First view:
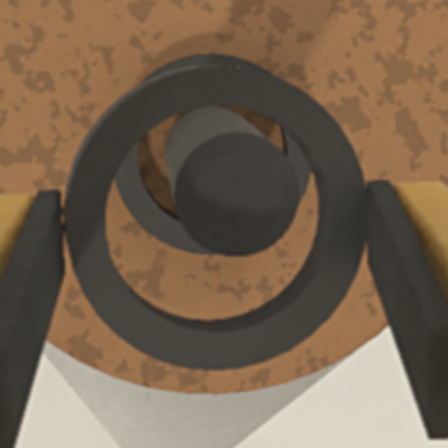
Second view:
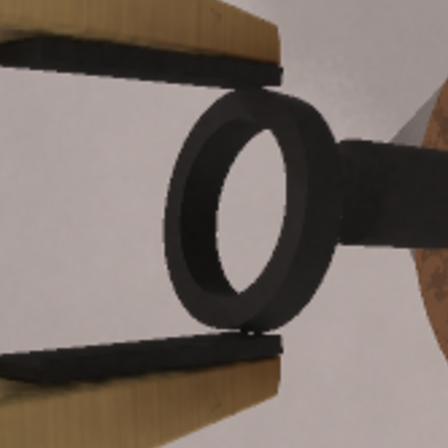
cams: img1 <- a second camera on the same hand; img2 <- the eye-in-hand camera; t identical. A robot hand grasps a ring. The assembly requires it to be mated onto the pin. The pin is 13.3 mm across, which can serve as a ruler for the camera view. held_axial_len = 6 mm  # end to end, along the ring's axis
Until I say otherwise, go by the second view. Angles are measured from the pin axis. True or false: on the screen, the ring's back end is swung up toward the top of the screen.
True
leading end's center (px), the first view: (211, 211)
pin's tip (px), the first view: (238, 197)
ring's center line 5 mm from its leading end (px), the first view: (219, 218)
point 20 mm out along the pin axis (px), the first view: (255, 225)
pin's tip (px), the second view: (334, 190)
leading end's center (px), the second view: (267, 213)
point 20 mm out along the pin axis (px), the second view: (201, 179)
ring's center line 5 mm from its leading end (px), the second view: (234, 207)
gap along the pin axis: 10.2 mm
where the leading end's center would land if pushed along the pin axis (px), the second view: (333, 218)
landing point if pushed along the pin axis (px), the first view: (206, 198)
